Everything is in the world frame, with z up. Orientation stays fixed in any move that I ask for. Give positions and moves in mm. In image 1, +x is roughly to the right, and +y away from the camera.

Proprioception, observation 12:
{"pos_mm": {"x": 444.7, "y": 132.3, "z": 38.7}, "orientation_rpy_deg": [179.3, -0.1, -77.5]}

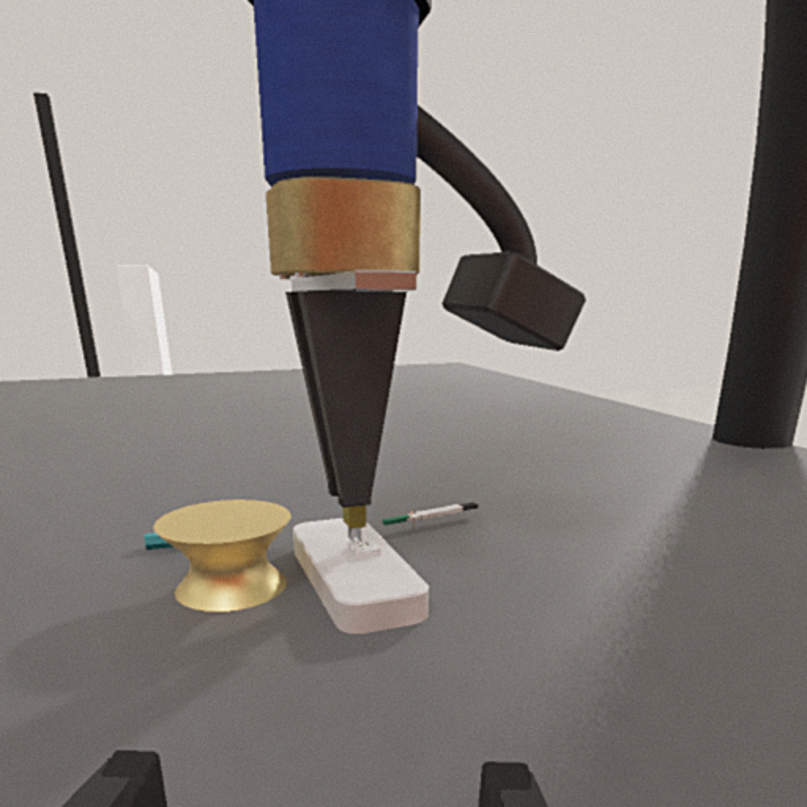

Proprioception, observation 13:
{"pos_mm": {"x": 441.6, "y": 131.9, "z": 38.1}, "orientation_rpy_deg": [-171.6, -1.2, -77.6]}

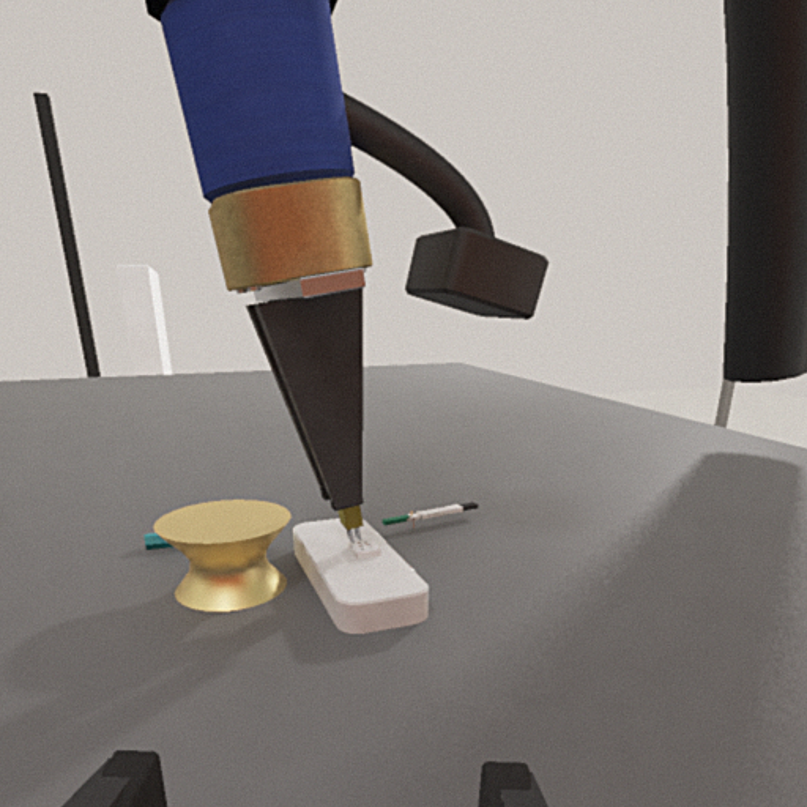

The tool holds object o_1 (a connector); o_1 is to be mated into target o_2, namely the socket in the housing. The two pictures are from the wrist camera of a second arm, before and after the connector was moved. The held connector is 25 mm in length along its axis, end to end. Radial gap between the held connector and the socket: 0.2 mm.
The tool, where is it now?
{"x": 441.6, "y": 131.9, "z": 38.1}

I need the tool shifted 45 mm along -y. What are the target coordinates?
{"x": 441.6, "y": 86.9, "z": 38.1}
